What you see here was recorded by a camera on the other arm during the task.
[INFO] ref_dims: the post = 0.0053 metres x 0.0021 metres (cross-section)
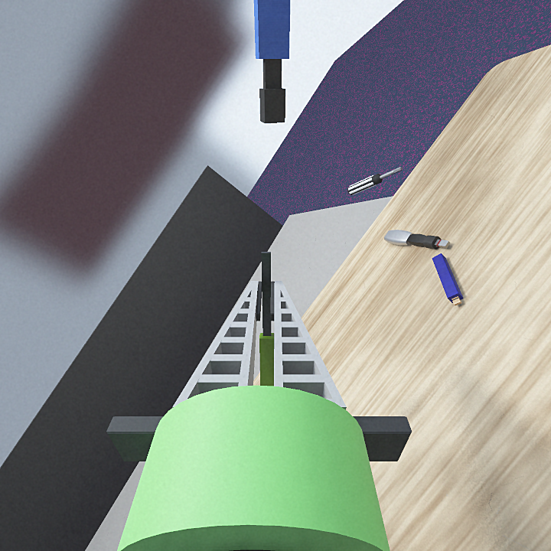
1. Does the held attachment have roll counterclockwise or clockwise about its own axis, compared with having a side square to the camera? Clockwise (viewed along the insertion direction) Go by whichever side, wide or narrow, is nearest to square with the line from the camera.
counterclockwise
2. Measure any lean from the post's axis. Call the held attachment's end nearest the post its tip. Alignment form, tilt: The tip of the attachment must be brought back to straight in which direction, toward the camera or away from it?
The tip must be brought back 14° toward the camera.
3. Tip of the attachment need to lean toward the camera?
Yes
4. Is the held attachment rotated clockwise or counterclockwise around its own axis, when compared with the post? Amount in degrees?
21 deg counterclockwise
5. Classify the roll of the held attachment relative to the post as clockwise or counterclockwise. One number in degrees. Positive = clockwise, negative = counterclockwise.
-21
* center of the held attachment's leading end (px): (272, 121)
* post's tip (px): (266, 252)
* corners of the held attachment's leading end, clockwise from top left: (259, 121), (279, 120), (285, 122), (264, 123)
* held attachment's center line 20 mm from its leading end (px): (272, 72)
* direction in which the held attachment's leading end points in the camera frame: [0.00, 0.82, 0.58]
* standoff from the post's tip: 65.8 mm
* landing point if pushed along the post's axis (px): (273, 252)
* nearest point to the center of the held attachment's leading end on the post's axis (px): (264, 121)
